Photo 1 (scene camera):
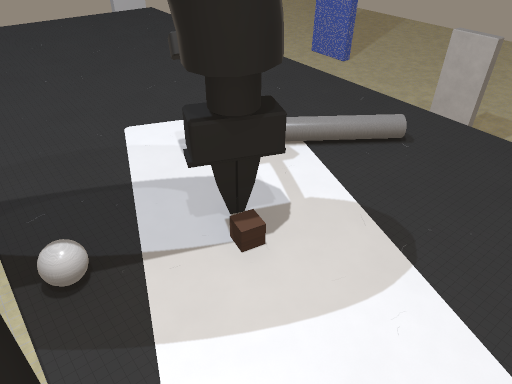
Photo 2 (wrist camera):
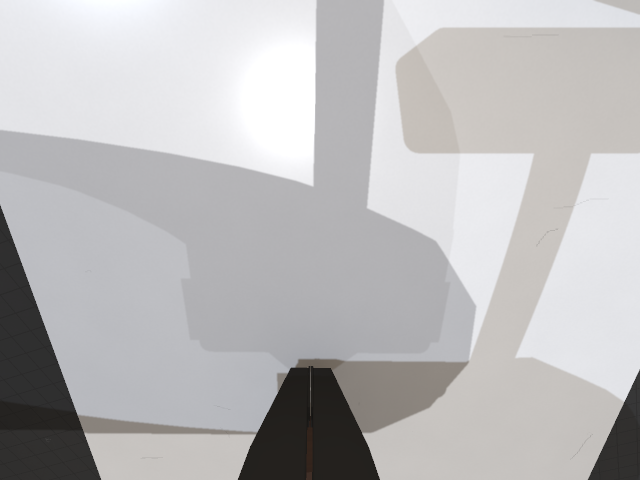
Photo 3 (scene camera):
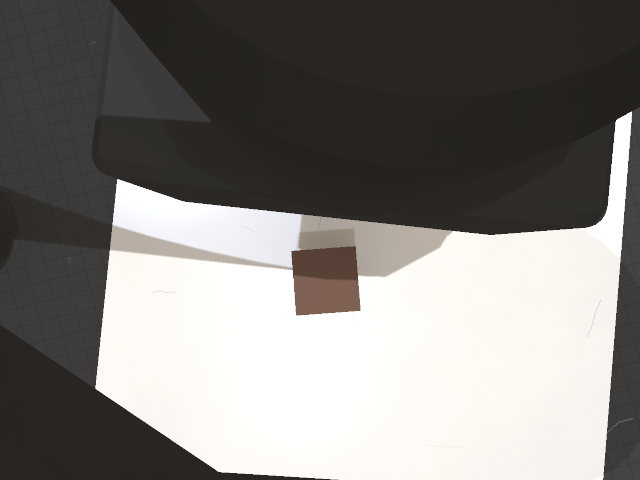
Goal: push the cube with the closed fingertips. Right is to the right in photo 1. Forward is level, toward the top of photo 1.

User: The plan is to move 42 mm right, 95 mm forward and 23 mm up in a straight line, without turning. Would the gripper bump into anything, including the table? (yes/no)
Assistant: no
